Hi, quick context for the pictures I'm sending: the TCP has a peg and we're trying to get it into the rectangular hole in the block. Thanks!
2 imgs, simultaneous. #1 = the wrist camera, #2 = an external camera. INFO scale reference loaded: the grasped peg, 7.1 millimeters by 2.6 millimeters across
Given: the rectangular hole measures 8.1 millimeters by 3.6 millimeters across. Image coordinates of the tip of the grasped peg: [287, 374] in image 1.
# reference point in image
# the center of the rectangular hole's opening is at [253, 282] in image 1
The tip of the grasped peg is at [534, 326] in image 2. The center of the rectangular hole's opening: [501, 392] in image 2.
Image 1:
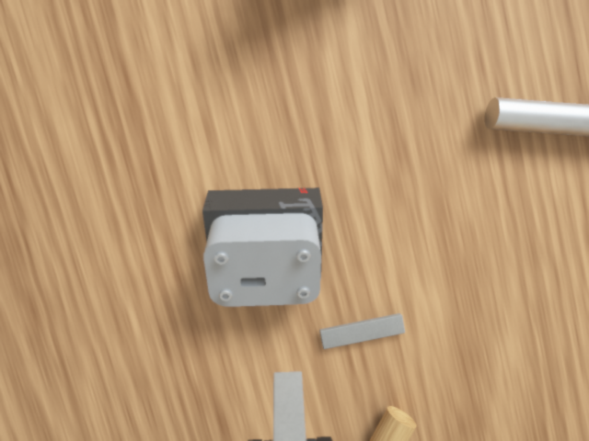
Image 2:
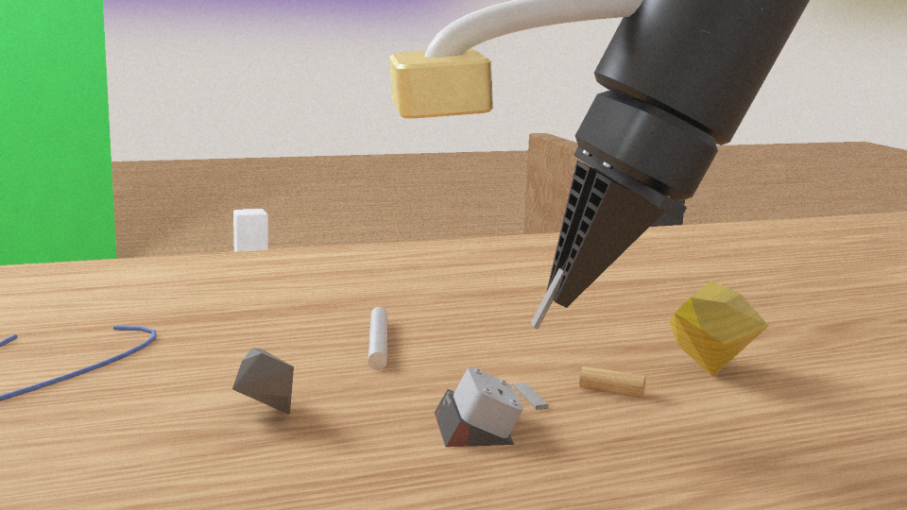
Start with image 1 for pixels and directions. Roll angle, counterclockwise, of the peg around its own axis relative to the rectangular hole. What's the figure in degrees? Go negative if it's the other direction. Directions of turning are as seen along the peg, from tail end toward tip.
0

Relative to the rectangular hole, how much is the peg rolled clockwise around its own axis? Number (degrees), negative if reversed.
0

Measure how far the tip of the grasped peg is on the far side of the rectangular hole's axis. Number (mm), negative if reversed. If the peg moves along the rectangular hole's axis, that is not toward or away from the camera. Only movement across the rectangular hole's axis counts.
+2

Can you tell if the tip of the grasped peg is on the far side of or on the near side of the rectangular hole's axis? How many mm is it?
2 mm to the far side
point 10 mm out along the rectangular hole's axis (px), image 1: [251, 303]
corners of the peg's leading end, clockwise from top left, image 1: [273, 371], [301, 370], [301, 377], [273, 378]
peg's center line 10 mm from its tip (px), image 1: [288, 409]
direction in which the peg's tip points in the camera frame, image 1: [-0.04, -0.50, 0.86]
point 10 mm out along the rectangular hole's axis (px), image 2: [511, 375]
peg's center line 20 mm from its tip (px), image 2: [552, 290]
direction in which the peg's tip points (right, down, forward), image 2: [-0.44, 0.88, 0.17]
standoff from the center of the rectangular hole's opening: 35 mm
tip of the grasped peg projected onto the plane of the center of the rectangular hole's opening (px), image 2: [501, 386]
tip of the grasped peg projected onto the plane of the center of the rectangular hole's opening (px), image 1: [285, 286]
